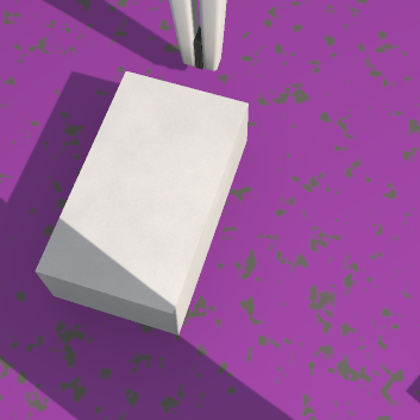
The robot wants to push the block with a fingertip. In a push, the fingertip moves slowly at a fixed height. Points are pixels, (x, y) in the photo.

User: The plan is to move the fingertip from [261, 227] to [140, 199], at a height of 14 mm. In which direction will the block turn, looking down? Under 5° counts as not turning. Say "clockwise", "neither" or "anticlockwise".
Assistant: neither
